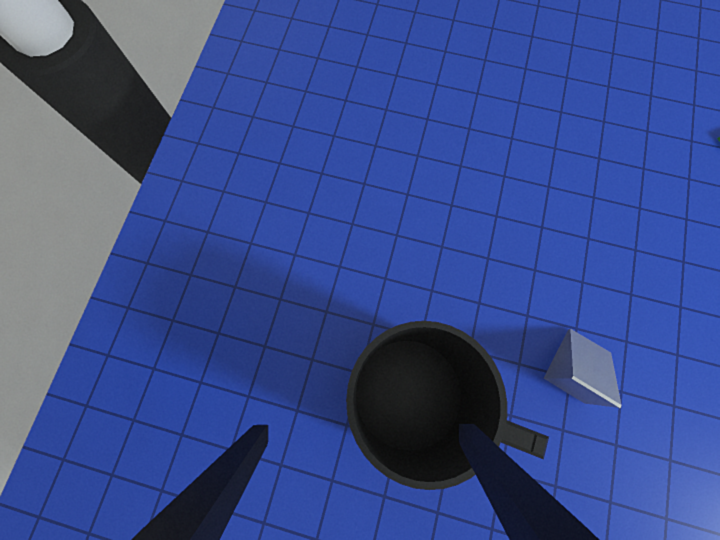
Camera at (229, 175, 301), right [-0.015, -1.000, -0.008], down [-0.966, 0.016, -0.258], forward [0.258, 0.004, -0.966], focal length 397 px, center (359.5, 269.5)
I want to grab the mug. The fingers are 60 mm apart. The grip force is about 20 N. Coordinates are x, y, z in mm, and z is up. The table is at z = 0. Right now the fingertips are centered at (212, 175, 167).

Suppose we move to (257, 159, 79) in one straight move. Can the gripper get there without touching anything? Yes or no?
No
